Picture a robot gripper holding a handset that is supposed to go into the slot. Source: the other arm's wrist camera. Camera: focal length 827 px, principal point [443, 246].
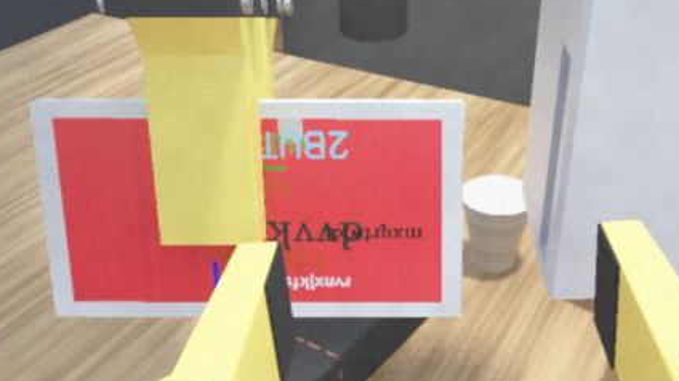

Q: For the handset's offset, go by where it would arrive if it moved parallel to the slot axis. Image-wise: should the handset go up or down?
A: Up

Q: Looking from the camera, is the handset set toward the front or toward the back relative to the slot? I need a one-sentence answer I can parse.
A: It is set toward the back.

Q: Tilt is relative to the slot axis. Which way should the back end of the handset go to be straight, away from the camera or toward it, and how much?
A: Toward the camera, 3 degrees.
